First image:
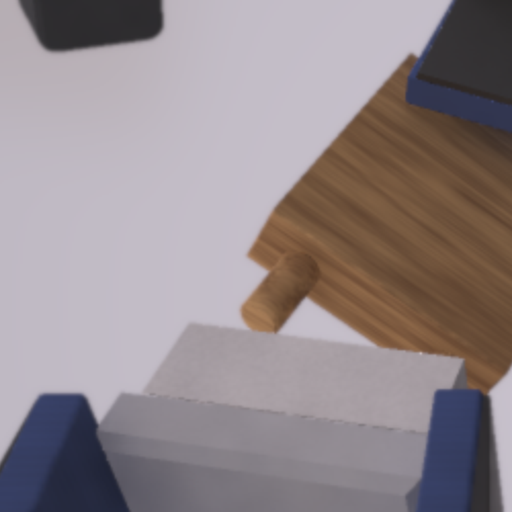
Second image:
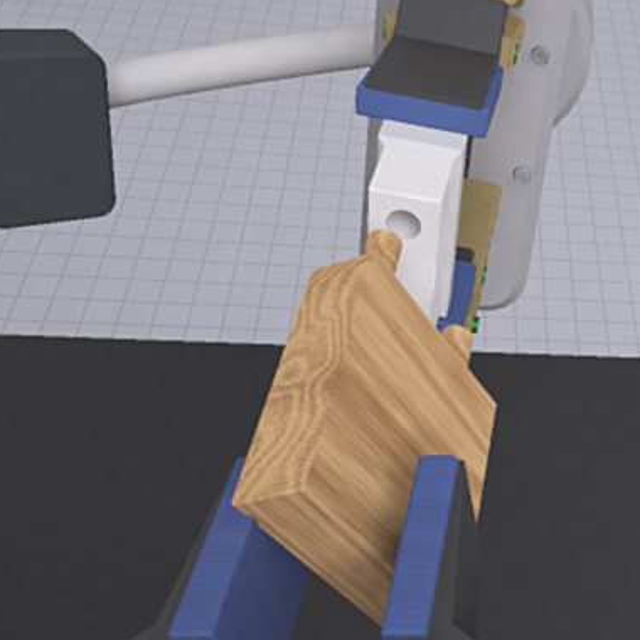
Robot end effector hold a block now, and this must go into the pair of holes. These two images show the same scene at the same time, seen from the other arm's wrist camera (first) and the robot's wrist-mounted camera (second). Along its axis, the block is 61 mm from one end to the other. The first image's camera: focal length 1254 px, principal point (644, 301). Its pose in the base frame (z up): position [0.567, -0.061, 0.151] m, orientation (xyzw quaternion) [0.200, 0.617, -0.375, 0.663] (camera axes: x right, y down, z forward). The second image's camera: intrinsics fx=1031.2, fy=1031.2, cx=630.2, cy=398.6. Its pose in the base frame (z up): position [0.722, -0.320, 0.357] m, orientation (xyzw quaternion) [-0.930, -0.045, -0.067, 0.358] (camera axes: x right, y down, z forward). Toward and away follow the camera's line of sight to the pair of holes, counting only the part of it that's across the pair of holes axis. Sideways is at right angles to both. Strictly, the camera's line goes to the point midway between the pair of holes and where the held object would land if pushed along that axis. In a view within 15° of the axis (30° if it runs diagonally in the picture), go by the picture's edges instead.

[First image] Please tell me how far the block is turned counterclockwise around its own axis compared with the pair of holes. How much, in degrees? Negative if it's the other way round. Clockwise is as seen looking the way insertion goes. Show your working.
Across its tip, its midline runs from (239, 308) to (427, 435)
Matched to the pair of holes, that would run from (236, 350) to (437, 396)
So it's rolled about 34° counterclockwise
=> 34
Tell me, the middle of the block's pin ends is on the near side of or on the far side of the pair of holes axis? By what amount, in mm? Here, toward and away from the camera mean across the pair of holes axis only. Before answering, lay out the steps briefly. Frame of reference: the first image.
The first image: tip at (335, 373), pair of holes at (333, 372)
The second image: tip at (423, 289), pair of holes at (400, 280)
Let g be the gap along the axis, d the offset away from the first image's camera, and s the offset to the right in the first image
s ≈ 0.2 mm
In the first image it looks 0.0 mm out along the axis: 0.77 g - 0.63 d = 0.0
In the second image it looks 4.5 mm across the axis (right is positive): 0.79 d + 0.62 s = 4.5
Solving: g = 4.5 mm, d = 5.5 mm
=> far side, 5.5 mm
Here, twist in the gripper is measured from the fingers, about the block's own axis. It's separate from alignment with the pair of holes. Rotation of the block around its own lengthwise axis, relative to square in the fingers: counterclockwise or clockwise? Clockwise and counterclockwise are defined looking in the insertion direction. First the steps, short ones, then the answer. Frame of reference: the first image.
Across its tip, its midline runs from (239, 308) to (427, 435)
Square in the fingers, that would run from (233, 333) to (437, 413)
So it's rolled about 21° counterclockwise
=> counterclockwise
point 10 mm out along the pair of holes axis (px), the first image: (358, 324)
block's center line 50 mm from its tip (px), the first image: (471, 180)
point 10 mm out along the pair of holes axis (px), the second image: (390, 312)
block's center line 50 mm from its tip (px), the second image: (369, 510)
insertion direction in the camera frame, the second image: [0.03, -0.69, 0.72]
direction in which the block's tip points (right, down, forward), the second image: [0.04, -0.77, 0.64]
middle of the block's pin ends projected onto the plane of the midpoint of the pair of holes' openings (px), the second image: (427, 274)
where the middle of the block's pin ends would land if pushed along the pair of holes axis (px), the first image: (323, 395)
